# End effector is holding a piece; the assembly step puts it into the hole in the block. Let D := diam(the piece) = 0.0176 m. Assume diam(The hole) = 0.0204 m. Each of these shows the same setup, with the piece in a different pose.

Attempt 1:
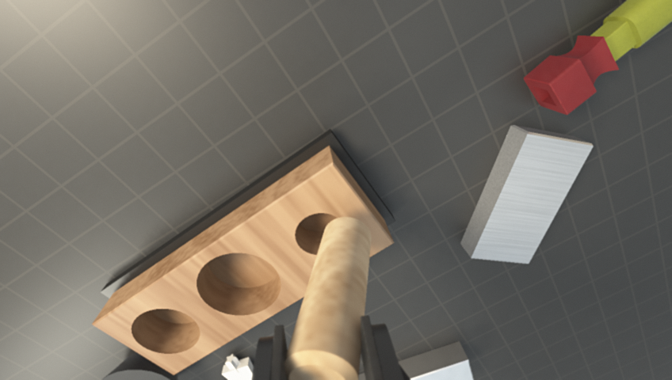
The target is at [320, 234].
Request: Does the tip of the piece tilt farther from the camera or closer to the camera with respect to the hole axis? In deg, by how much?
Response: 0°
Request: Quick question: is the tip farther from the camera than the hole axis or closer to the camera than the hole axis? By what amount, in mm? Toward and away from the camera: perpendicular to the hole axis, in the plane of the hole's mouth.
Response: 4.1 mm closer
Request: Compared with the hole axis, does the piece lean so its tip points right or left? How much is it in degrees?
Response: 14° right
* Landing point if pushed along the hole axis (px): [345, 221]

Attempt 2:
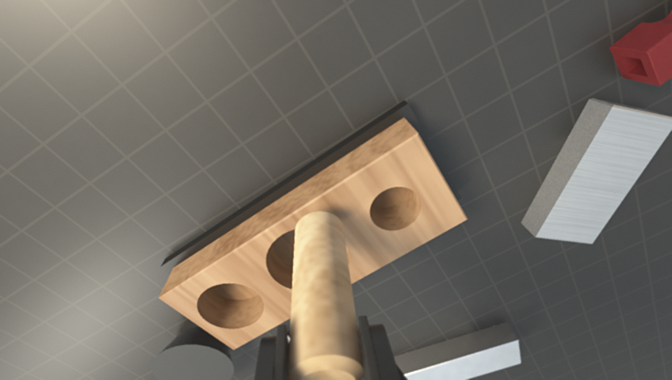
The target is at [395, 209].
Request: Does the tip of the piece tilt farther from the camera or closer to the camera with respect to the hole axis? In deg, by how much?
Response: 3° closer
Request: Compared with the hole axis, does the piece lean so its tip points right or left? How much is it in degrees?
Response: 2° right
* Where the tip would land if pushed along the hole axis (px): [318, 219]

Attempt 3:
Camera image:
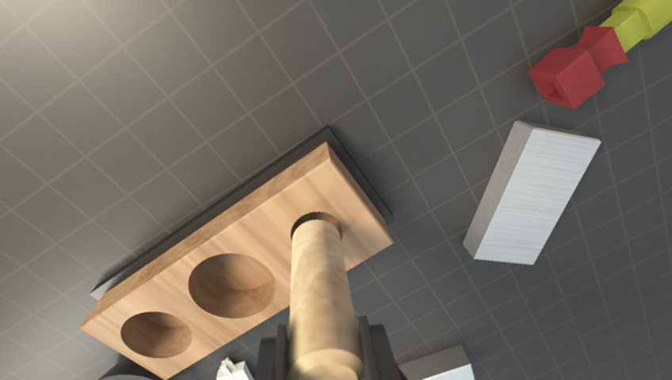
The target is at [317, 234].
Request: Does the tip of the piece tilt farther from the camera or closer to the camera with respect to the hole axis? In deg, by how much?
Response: 0°
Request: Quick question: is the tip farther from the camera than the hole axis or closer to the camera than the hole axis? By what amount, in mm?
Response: 0.6 mm closer
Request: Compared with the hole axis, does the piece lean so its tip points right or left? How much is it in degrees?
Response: 0°
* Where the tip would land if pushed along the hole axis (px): [315, 233]
